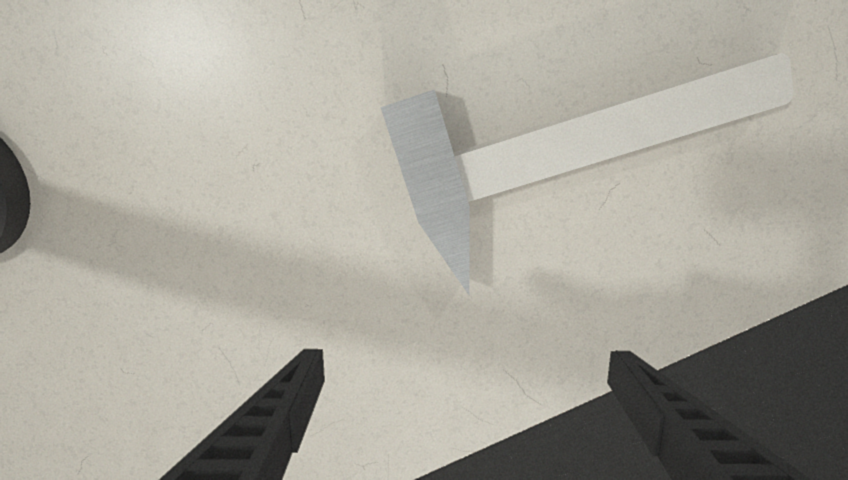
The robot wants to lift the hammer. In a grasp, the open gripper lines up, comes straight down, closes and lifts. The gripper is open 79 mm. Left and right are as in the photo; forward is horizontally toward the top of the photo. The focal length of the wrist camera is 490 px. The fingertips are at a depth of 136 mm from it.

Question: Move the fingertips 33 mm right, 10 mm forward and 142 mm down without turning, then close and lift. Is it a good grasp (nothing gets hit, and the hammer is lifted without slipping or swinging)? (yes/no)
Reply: no

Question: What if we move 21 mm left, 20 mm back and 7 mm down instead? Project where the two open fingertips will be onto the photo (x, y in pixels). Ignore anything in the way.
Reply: (263, 411) and (523, 413)

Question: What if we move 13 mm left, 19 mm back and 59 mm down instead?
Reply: (324, 332) and (519, 333)
